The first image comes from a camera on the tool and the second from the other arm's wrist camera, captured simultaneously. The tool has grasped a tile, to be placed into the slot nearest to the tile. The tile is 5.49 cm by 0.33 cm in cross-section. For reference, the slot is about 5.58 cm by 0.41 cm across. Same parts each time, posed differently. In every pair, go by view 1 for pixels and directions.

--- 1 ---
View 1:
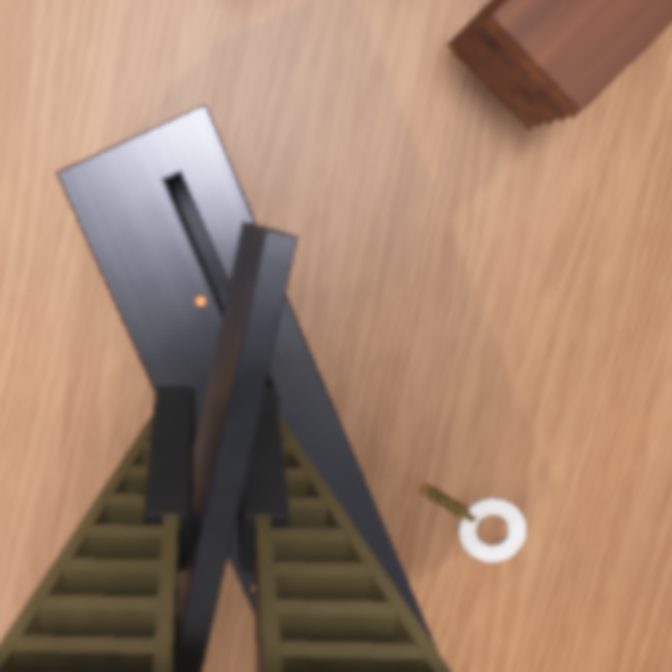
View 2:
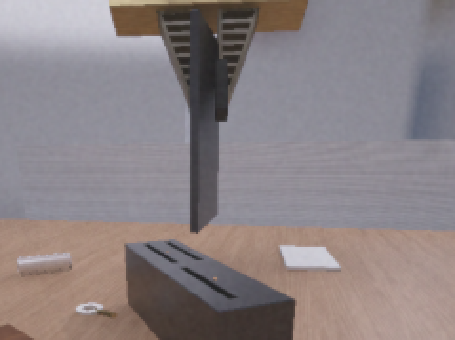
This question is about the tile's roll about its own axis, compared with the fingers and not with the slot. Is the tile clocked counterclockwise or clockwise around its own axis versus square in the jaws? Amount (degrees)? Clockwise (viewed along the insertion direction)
11° clockwise
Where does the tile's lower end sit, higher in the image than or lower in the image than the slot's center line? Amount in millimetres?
11.3 mm lower
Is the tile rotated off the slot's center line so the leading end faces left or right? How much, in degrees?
0°
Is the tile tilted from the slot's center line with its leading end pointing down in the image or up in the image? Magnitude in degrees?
0°
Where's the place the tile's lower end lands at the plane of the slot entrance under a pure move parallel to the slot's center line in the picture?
(220, 341)
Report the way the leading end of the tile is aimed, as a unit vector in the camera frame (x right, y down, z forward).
[0.03, -0.12, 0.99]
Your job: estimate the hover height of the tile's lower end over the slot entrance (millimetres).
25.8

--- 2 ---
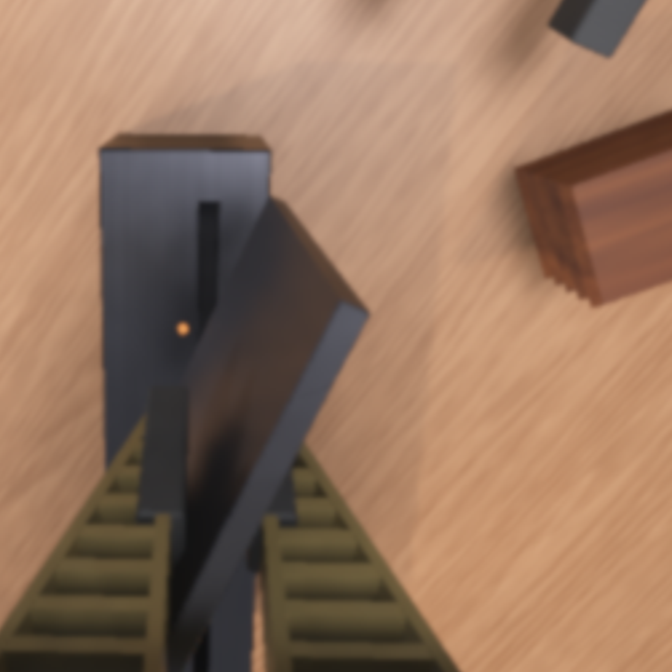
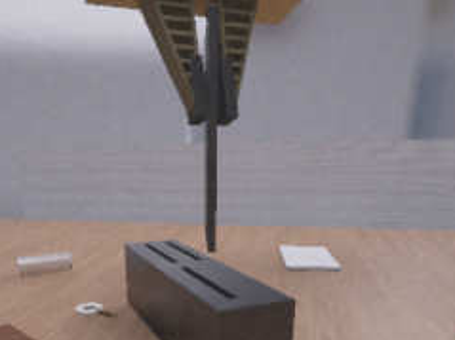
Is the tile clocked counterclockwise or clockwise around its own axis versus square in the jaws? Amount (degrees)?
24° clockwise
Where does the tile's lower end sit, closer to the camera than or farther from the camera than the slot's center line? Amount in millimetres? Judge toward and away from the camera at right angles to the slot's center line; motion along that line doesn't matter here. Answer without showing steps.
7.0 mm closer
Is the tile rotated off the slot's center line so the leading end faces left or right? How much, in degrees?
1° left
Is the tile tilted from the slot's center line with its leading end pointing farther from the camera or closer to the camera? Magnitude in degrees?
1° farther
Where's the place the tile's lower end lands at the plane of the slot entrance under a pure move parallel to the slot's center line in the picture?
(214, 297)
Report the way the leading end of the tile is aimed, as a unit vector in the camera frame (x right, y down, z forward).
[0.01, -0.26, 0.96]
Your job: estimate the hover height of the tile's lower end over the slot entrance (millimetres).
22.4

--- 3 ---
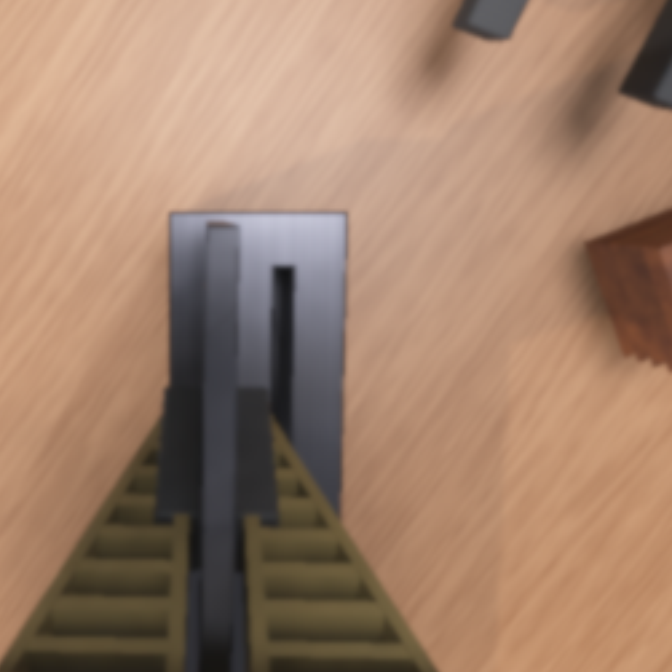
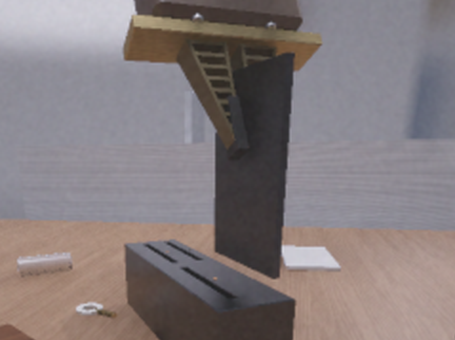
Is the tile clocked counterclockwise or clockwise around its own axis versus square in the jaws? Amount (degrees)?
0°
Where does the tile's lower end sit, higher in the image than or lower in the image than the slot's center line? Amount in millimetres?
9.9 mm higher
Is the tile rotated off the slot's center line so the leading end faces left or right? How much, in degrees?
0°
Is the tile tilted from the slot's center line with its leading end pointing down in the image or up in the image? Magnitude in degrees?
0°
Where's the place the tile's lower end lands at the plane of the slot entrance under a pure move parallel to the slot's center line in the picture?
(212, 354)
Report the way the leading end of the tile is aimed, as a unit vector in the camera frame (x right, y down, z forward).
[0.02, -0.12, 0.99]
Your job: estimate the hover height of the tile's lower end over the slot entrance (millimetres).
9.3

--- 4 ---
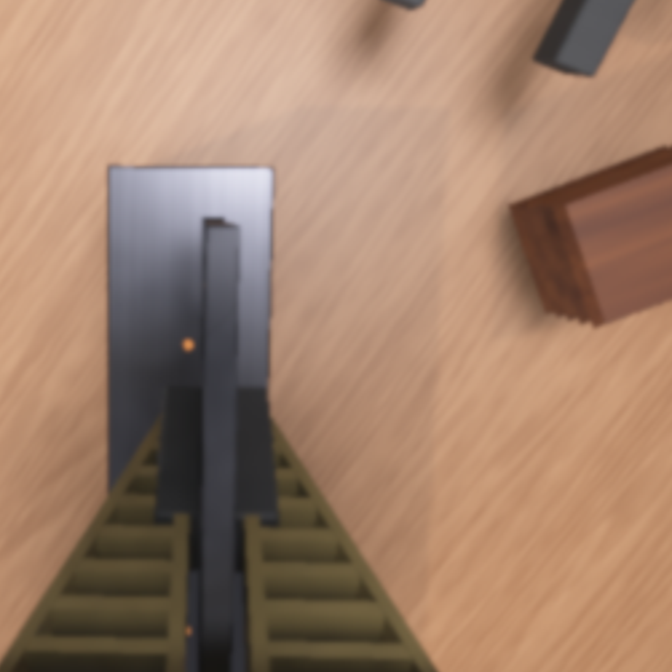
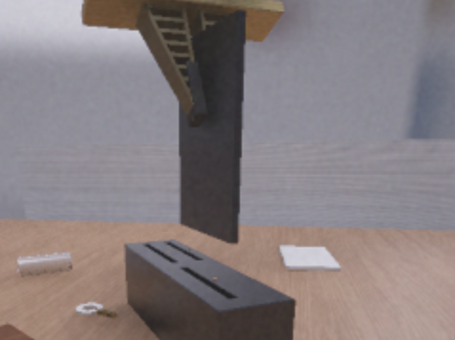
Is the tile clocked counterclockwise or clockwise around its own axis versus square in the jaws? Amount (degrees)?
0°
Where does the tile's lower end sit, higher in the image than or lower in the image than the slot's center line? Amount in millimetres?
0.0 mm
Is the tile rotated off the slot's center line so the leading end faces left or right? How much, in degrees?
0°
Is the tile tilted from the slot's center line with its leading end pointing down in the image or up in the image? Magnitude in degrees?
0°
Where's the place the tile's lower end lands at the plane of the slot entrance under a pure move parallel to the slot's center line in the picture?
(212, 344)
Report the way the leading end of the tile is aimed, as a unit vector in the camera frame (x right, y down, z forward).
[0.02, -0.12, 0.99]
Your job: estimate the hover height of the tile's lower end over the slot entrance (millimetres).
23.0

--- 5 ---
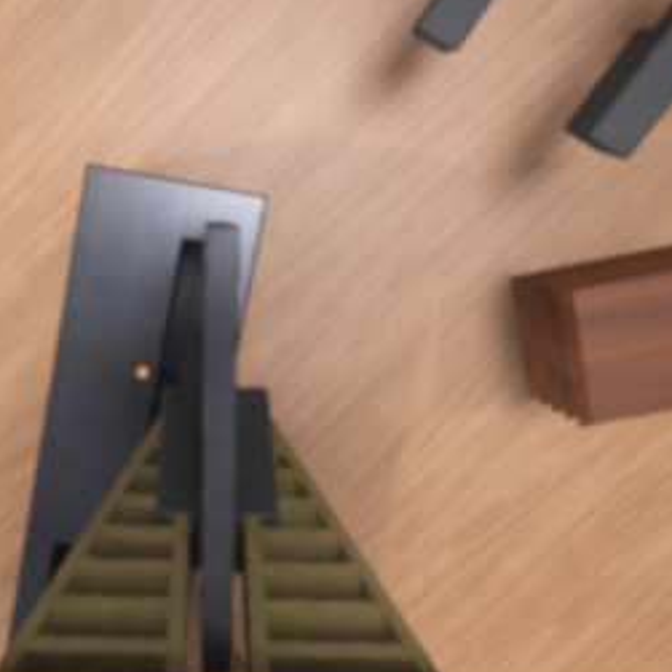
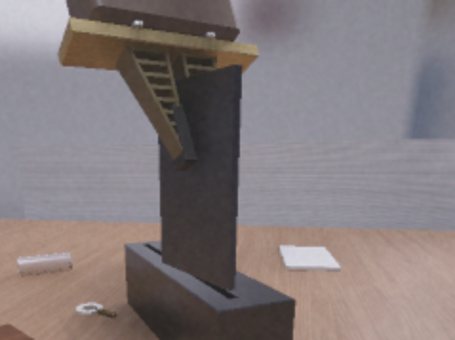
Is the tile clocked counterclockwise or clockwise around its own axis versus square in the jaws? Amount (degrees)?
0°
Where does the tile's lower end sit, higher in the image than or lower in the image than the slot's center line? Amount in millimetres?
3.9 mm higher
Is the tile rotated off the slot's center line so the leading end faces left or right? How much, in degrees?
0°
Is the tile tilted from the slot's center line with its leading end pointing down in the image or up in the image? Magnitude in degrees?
0°
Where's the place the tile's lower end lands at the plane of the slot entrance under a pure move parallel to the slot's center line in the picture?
(212, 357)
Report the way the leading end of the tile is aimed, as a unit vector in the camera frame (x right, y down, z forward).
[0.02, -0.12, 0.99]
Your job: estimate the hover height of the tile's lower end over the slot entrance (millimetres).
5.4
